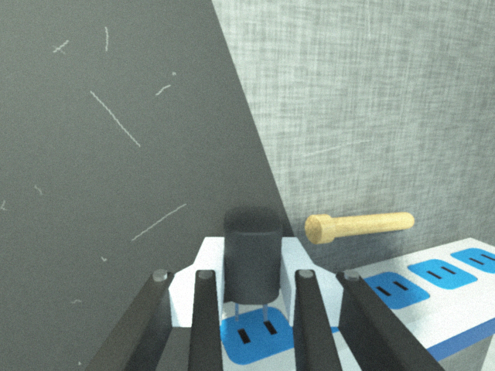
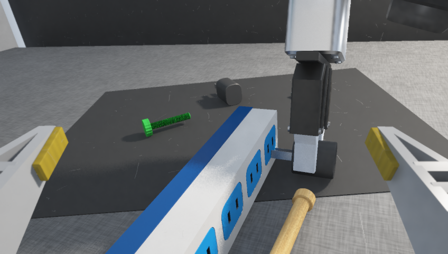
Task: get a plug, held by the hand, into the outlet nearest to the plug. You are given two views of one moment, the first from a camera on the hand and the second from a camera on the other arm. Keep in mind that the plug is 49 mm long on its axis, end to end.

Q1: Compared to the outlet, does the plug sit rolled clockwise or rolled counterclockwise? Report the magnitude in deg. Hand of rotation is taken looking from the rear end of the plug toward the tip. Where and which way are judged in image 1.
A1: 22° clockwise
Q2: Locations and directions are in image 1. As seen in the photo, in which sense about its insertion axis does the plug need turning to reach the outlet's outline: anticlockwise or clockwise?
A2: anticlockwise
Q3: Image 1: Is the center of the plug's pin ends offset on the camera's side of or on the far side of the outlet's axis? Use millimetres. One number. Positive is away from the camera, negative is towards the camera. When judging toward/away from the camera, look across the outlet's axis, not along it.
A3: 6
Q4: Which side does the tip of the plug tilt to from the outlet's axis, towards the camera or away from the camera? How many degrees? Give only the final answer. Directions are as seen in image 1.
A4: 0°
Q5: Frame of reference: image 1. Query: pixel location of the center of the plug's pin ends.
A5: (250, 316)
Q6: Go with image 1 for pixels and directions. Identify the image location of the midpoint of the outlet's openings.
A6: (257, 331)
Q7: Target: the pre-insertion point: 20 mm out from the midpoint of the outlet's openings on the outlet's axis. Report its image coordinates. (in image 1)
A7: (258, 292)
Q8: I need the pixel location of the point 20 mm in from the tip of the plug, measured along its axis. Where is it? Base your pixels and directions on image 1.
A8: (251, 279)
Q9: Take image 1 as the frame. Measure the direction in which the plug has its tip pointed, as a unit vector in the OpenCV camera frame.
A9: [0.00, 0.95, 0.30]
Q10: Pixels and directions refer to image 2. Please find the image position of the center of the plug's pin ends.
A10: (273, 152)
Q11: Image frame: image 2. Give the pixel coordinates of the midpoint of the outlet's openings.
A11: (270, 144)
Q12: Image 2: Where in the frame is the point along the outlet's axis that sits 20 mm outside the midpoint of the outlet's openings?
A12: (294, 147)
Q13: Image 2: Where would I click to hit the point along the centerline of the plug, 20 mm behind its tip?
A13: (297, 155)
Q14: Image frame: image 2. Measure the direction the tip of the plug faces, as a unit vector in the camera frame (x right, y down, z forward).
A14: [-0.92, -0.09, 0.39]
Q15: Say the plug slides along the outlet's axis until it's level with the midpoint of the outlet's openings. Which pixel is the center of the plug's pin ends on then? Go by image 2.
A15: (270, 152)
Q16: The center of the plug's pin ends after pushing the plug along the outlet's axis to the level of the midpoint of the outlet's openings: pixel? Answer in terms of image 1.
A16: (250, 320)
